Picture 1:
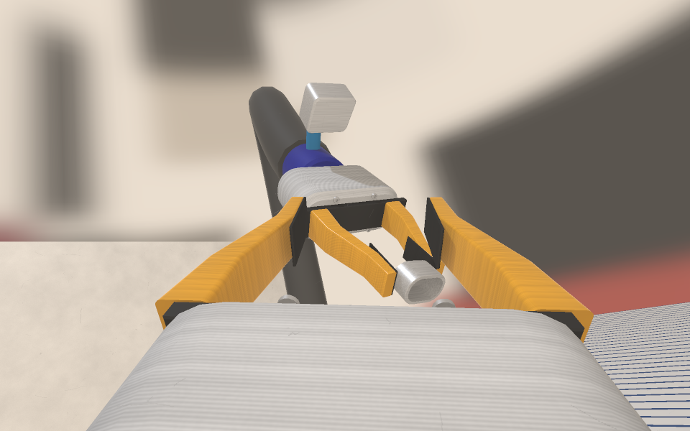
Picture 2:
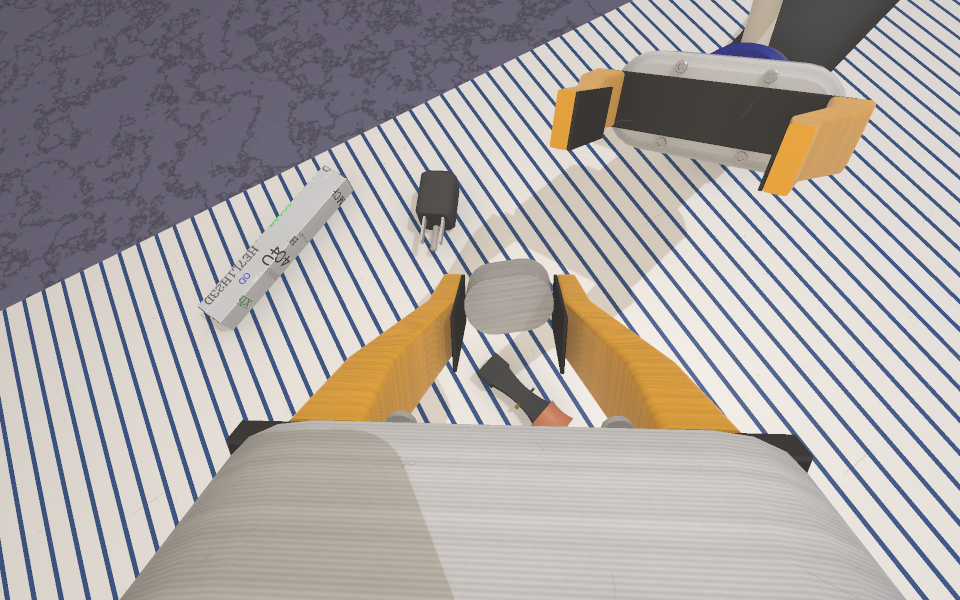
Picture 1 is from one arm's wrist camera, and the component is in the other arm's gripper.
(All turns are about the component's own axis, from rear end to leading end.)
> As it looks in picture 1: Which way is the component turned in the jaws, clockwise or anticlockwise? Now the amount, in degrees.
10° clockwise
